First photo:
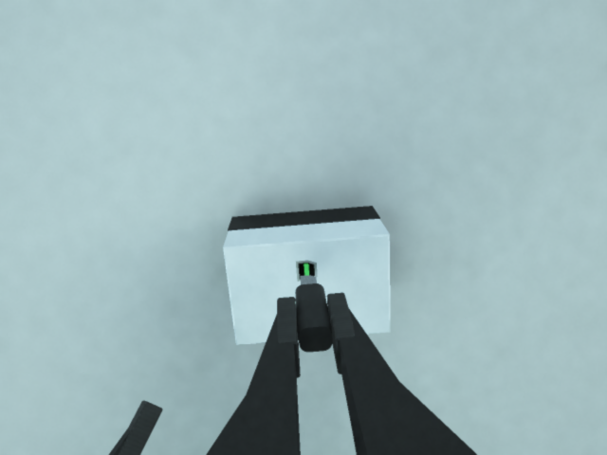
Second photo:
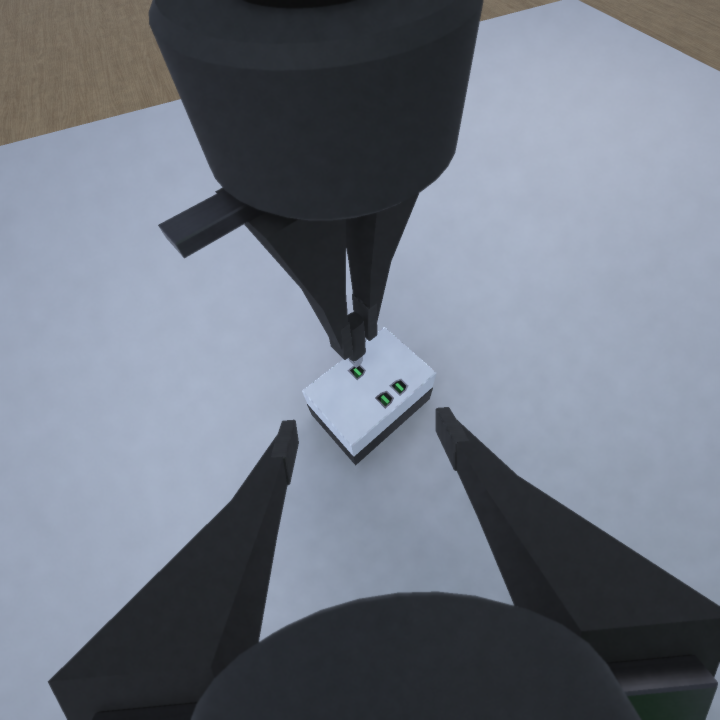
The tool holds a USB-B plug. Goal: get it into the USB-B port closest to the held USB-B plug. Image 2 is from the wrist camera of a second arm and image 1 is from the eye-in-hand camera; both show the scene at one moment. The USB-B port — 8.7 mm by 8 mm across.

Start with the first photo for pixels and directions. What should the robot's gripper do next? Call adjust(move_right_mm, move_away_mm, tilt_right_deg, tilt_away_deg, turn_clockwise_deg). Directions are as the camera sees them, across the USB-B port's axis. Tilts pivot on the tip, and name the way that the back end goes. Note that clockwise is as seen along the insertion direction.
adjust(-0.2, 0.2, 0, 0, 0)
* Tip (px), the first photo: [308, 282]
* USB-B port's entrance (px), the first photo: [306, 270]
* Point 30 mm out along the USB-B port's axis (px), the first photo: [310, 298]
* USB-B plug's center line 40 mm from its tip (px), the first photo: [314, 327]
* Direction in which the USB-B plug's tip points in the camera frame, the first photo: [-0.04, -0.32, 0.95]
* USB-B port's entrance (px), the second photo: [357, 371]
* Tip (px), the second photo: [356, 361]
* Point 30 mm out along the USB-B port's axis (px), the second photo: [355, 350]
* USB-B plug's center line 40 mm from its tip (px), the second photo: [353, 329]
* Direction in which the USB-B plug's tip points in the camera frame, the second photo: [0.04, 0.49, 0.87]
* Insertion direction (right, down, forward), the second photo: [0.04, 0.49, 0.87]
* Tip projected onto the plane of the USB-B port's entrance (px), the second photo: [357, 370]
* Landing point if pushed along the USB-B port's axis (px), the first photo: [307, 270]
